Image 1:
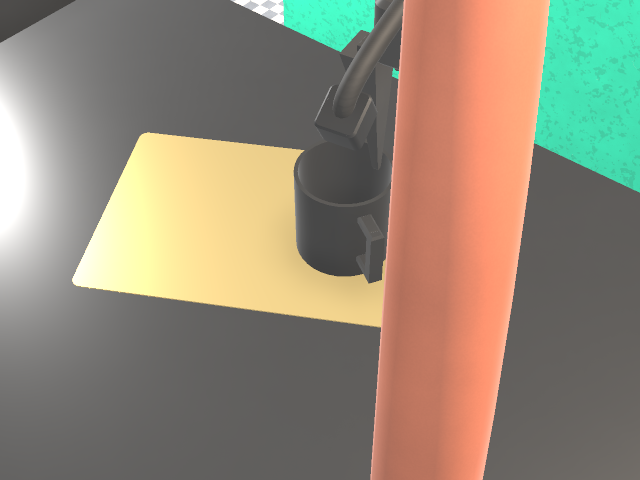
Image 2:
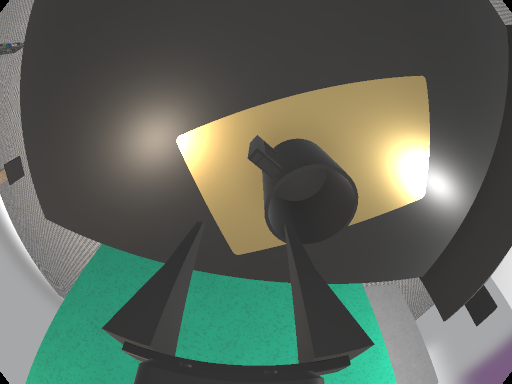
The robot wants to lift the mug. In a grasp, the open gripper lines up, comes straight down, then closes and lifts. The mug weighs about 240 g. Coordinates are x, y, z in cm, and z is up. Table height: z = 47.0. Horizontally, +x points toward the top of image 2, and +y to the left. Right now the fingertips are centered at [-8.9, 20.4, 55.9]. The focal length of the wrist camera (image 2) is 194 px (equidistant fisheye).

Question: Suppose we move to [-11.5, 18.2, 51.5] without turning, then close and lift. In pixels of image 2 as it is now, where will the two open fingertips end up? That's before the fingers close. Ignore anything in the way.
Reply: [234, 218] and [296, 218]

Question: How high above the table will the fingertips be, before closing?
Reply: 4.5 cm

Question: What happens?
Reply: A finger hits the mug on the way in.
